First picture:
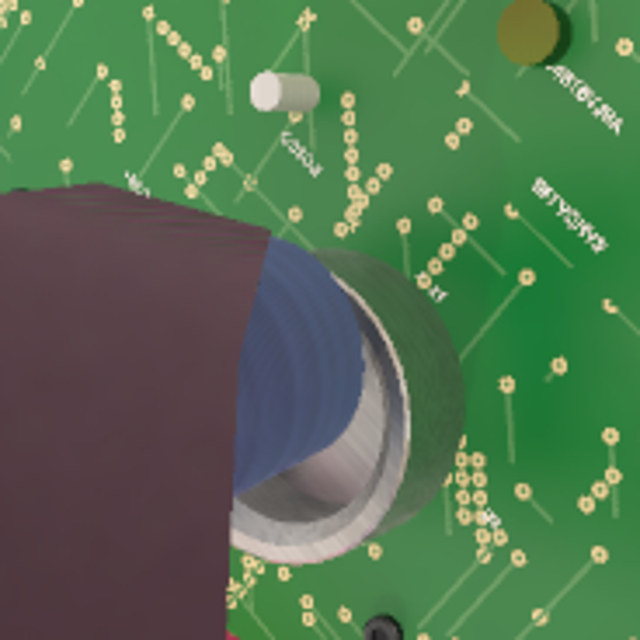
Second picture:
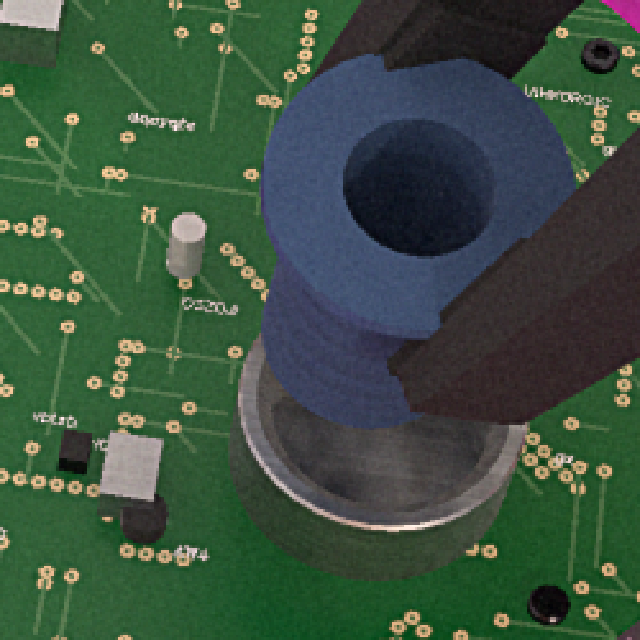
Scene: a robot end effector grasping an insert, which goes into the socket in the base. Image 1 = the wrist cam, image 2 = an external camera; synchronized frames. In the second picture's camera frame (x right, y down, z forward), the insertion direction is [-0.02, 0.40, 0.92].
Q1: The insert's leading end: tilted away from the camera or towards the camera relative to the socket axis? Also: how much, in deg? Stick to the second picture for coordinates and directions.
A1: Away, 6°
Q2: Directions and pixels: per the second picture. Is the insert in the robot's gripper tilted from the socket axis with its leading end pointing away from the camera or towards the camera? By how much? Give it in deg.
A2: Away, 6°
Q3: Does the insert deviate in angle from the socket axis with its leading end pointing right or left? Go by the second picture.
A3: Left
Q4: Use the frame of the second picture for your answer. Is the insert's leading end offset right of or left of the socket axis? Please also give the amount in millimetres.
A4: Left, 4.2 mm
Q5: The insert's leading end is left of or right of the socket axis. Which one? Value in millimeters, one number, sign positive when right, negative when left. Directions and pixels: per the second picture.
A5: -4.2
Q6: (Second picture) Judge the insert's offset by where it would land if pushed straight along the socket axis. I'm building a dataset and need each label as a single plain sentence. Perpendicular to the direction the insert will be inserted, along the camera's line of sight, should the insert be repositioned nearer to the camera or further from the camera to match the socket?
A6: It should be repositioned nearer to the camera.
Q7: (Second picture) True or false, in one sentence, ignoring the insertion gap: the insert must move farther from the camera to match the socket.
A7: False, it must not move farther from the camera.
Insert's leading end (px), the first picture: x=268, y=348
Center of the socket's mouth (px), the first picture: x=273, y=410
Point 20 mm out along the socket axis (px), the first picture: x=150, y=445
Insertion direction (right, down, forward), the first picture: [0.48, -0.05, 0.88]
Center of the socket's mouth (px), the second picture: x=383, y=401
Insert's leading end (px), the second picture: x=365, y=332
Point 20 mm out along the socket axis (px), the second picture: x=410, y=304
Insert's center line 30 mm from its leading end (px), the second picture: x=413, y=203
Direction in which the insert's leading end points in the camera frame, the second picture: [-0.04, 0.29, 0.96]
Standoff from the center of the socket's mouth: 3.3 mm
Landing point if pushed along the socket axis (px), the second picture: x=361, y=348
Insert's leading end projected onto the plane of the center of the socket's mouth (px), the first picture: x=286, y=344
